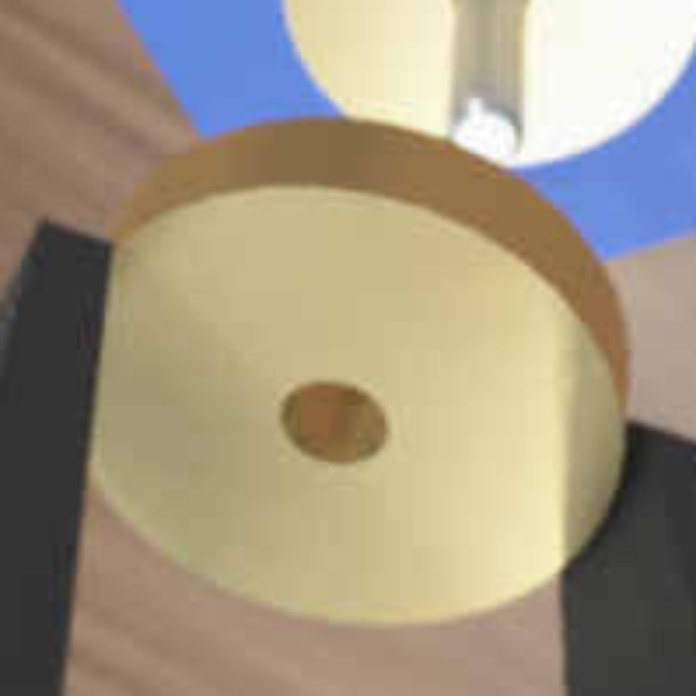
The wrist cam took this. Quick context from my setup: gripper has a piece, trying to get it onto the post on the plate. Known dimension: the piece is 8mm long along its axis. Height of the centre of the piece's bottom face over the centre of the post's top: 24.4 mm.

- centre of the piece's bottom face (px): [356, 342]
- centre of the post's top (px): [485, 139]
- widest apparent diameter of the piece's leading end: 544 px
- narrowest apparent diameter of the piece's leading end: 413 px
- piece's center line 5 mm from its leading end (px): [342, 393]
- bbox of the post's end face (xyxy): [456, 116, 513, 162]
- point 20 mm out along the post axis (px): [477, 313]
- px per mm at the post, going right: 13.3
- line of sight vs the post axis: 36°
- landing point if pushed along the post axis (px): [381, 126]
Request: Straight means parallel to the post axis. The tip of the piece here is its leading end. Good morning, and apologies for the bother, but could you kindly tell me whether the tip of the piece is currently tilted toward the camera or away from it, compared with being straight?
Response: Away
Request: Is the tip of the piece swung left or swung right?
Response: It's swung right.
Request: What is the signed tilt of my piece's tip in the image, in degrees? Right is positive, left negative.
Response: 5°
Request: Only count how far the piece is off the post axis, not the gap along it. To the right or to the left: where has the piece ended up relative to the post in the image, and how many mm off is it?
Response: To the left, 8 mm
